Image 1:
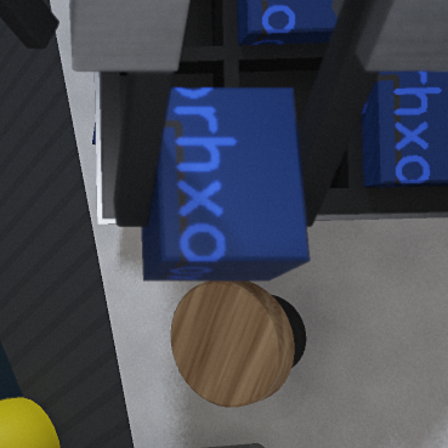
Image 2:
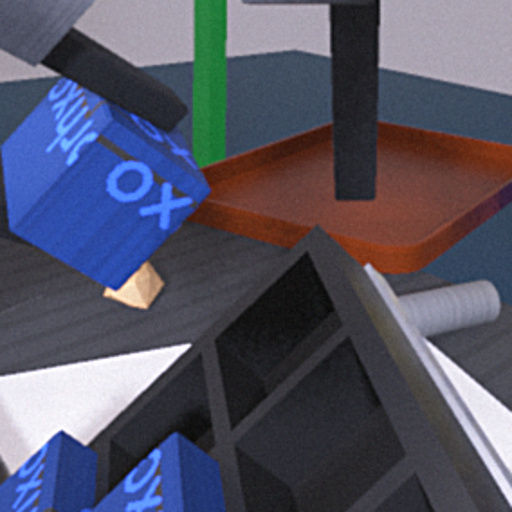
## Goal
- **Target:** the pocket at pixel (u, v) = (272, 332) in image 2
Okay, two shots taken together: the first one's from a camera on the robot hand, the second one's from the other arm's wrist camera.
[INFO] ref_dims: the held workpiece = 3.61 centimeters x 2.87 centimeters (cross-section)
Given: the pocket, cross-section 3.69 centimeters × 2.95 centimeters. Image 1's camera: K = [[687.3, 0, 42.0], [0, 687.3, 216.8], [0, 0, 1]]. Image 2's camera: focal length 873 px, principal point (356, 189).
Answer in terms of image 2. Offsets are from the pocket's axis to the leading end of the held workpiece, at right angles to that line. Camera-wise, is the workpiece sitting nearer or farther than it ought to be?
farther

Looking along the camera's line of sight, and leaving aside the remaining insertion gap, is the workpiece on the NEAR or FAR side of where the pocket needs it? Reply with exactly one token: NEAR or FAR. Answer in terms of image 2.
FAR

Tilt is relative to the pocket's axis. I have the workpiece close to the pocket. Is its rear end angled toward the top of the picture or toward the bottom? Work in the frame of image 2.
Bottom

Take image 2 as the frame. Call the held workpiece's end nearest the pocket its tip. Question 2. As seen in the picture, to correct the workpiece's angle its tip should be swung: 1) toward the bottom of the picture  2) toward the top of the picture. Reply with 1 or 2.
1

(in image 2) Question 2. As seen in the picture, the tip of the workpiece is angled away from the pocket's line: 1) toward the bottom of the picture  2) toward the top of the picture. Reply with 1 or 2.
2

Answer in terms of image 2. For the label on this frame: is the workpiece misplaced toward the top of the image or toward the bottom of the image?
Top

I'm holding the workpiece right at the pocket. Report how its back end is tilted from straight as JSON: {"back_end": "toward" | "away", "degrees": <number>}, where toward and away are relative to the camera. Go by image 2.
{"back_end": "toward", "degrees": 12}
